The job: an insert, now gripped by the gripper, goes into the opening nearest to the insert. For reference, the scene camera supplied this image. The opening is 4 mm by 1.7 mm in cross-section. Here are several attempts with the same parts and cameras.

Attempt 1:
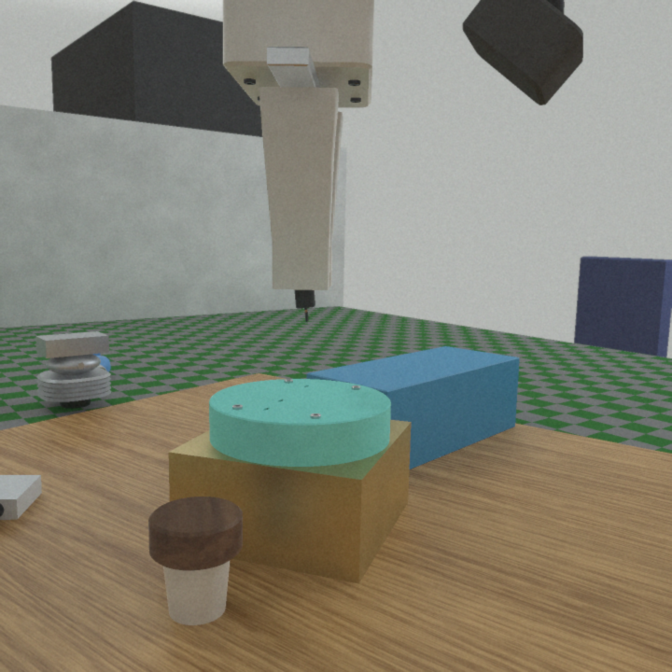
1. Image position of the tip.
[307, 321]
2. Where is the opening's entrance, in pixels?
[306, 386]

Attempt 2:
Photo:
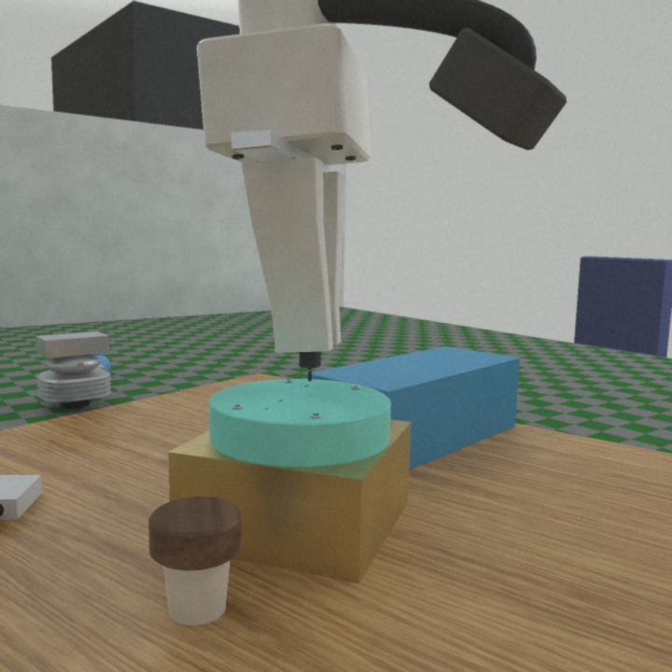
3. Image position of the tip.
[309, 380]
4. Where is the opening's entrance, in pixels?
[306, 386]

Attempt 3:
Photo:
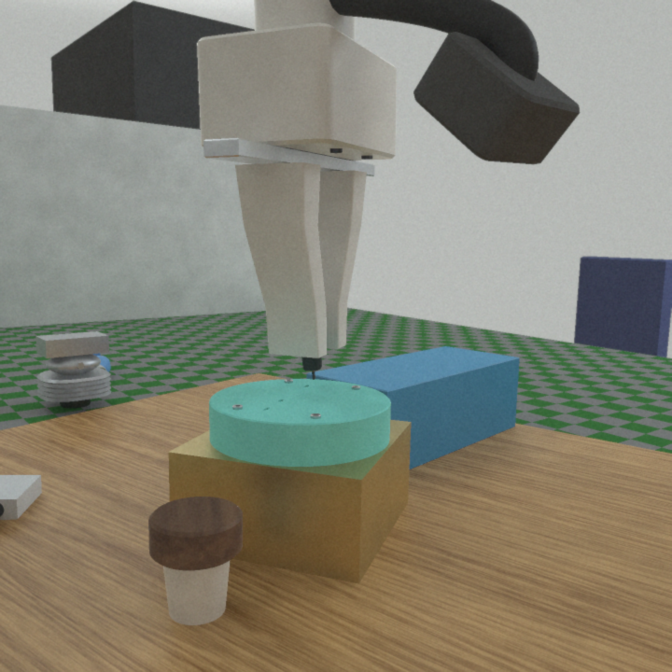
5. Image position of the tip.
[314, 378]
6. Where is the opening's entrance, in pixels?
[306, 386]
